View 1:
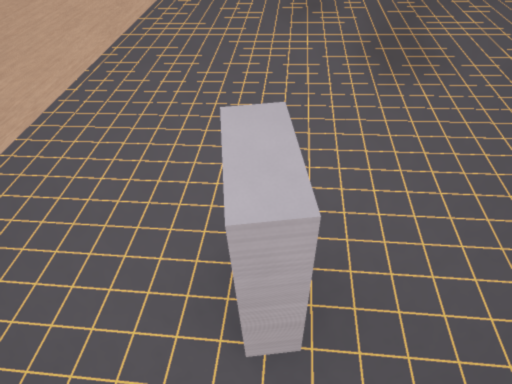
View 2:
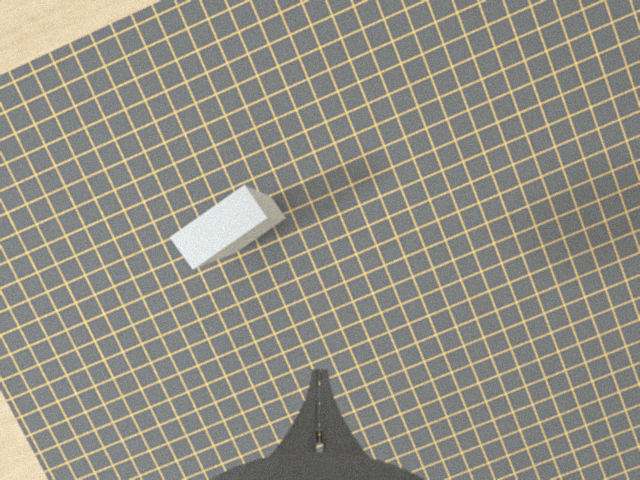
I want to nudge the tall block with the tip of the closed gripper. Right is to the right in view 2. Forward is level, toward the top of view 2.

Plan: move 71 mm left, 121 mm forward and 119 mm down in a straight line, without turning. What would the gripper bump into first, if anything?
The tall block
